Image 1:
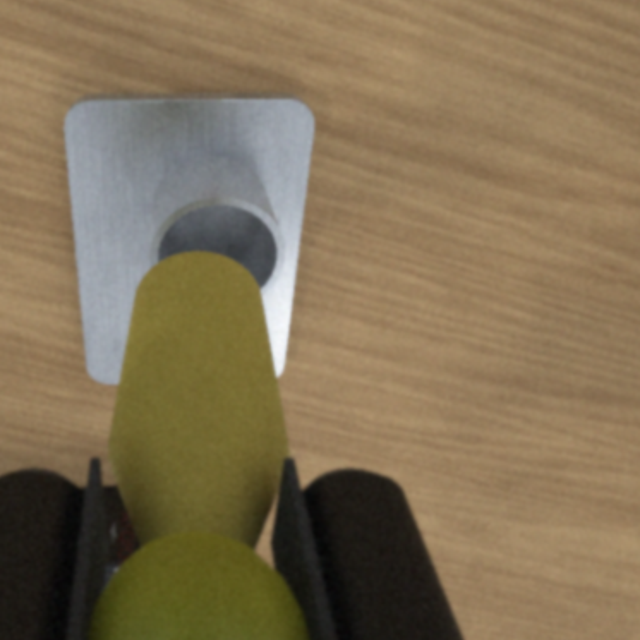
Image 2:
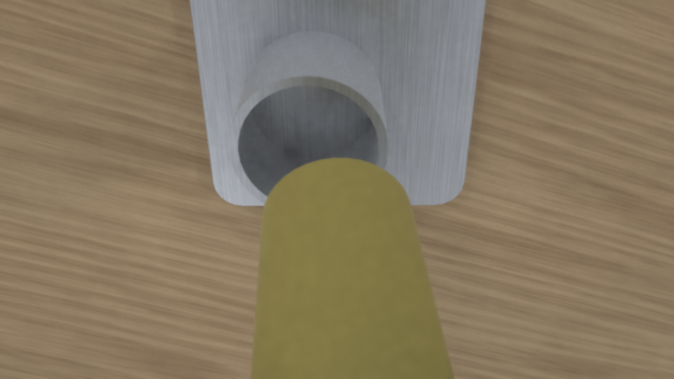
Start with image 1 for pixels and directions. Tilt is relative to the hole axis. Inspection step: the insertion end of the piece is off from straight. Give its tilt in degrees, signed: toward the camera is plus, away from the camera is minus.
-3°

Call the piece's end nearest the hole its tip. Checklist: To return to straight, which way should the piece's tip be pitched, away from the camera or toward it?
The tip should be pitched 3° toward the camera.

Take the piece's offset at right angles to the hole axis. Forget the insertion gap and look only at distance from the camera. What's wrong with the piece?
Too close to the camera.

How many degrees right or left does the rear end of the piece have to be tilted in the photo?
3° right.

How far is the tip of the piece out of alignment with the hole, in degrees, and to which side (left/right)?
3 degrees, right

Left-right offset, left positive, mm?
5.1 mm
